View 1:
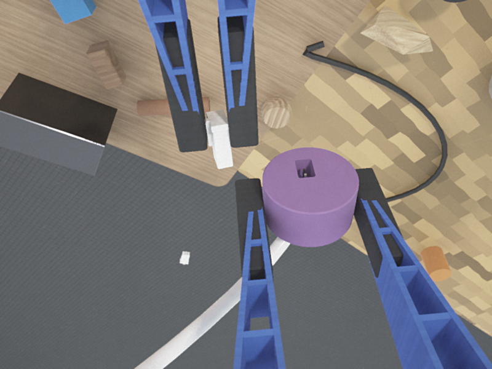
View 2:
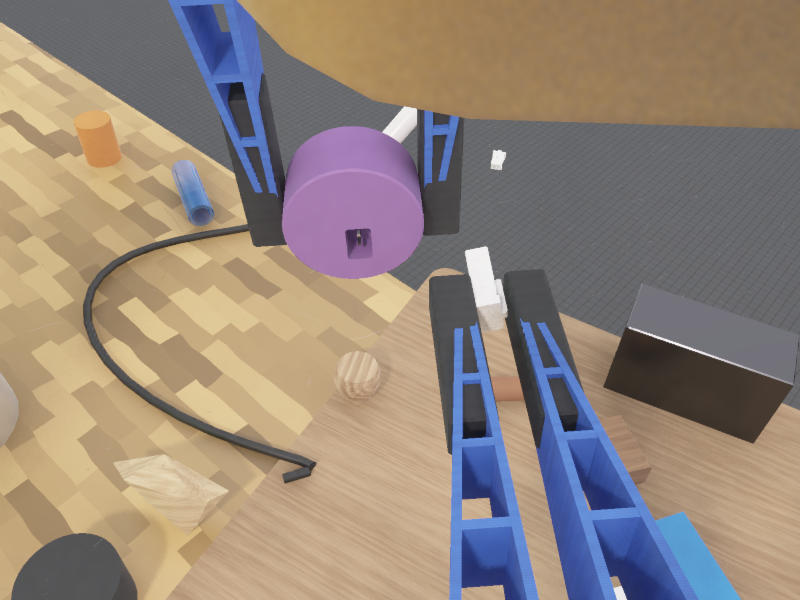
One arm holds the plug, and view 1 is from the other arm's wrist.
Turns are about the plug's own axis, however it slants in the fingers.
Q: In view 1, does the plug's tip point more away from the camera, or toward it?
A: Away
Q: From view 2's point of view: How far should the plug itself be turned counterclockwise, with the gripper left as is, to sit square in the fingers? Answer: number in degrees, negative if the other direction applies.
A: -10
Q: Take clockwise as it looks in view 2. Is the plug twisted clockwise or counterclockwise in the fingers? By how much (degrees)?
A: 10° counterclockwise
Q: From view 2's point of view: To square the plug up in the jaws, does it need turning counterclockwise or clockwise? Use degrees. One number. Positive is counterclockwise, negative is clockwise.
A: -10
